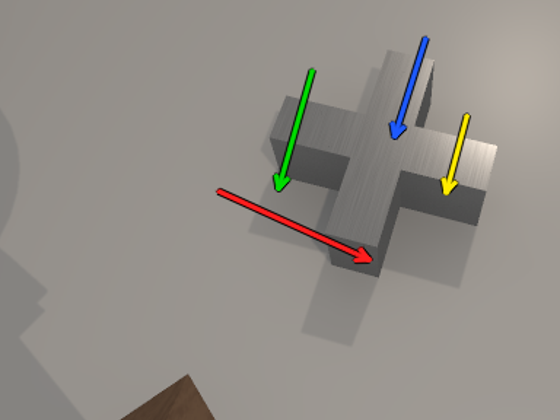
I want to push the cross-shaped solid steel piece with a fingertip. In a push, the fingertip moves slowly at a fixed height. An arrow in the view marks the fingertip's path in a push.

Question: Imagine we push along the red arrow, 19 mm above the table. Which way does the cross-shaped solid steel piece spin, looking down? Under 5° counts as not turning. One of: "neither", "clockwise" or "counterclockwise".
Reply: counterclockwise
